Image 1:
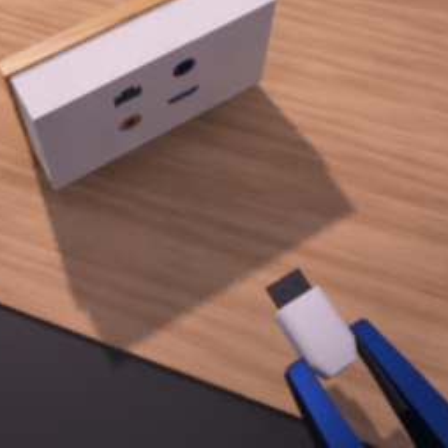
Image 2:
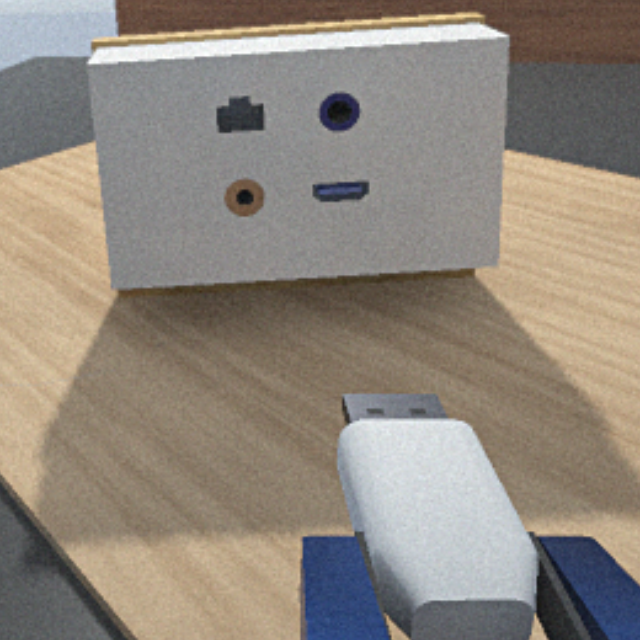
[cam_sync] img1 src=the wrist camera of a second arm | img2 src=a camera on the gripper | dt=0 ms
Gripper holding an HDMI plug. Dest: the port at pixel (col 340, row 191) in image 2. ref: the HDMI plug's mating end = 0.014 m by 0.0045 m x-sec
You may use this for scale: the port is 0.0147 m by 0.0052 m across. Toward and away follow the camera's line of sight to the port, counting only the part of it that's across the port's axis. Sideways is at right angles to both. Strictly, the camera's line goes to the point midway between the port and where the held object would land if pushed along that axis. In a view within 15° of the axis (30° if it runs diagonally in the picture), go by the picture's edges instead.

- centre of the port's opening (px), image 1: [183, 95]
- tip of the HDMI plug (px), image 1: [281, 279]
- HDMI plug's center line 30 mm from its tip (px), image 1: [333, 357]
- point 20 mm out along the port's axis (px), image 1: [209, 133]
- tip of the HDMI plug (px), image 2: [387, 404]
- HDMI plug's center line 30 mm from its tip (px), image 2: [457, 586]
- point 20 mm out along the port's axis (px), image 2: [357, 225]
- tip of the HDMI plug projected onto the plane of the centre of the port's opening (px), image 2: [308, 194]
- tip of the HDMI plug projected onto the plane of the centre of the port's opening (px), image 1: [165, 104]
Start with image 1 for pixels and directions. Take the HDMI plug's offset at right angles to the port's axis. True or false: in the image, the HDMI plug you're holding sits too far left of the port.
True
